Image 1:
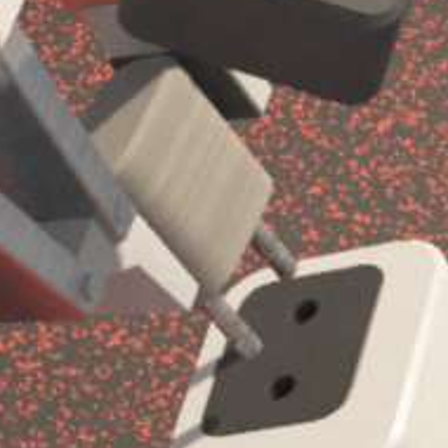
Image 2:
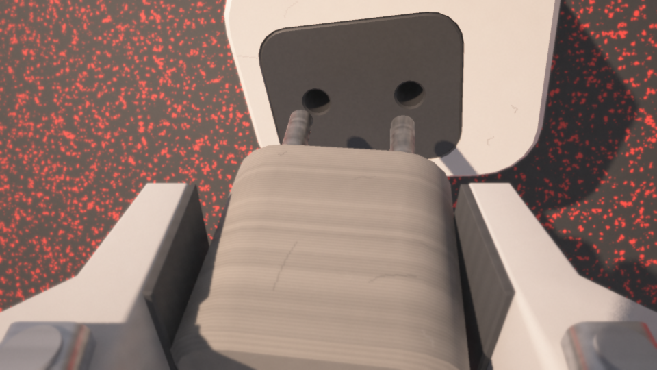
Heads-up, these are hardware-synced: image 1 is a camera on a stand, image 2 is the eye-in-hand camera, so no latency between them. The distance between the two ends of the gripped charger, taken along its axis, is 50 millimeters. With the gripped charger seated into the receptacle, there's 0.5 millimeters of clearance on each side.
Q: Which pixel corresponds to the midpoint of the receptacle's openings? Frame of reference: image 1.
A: (291, 349)
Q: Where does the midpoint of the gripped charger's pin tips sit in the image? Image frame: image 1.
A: (272, 312)
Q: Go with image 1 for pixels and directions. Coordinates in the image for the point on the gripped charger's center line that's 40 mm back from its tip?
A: (144, 159)
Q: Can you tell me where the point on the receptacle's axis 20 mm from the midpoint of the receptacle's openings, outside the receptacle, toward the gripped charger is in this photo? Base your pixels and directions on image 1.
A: (242, 272)
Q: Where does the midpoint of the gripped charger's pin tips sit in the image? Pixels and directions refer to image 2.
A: (351, 120)
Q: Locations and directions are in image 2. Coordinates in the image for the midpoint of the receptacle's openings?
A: (362, 98)
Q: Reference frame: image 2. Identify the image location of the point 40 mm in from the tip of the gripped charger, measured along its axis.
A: (326, 310)
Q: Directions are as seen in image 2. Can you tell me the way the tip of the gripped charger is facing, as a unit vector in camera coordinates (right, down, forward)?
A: [0.12, -0.70, 0.70]
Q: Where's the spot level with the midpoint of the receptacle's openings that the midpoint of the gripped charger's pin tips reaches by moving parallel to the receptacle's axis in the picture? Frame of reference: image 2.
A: (356, 99)
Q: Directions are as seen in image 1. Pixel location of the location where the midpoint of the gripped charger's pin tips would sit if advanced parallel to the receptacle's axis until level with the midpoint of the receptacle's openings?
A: (293, 344)
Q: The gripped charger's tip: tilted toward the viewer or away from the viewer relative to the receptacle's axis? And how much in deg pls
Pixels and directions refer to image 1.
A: toward, 4°
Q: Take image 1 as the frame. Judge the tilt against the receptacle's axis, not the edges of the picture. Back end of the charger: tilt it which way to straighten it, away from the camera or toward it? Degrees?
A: Toward the camera, 4°
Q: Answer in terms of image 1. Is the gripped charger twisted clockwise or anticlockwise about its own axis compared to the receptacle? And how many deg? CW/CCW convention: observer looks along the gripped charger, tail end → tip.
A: clockwise, 9°
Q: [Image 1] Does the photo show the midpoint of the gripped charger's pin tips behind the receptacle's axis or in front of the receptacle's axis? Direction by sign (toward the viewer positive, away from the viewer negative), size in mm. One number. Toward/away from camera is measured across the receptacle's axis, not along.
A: -1.0
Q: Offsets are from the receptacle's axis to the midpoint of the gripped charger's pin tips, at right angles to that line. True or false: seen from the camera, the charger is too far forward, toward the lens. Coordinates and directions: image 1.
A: False
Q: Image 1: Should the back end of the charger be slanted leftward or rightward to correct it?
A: It should be slanted rightward.
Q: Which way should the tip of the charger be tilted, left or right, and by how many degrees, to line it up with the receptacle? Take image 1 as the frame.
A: Left, 6 degrees
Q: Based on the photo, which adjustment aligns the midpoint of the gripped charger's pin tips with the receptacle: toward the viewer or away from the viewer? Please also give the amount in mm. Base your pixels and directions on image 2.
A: toward, 0.4 mm
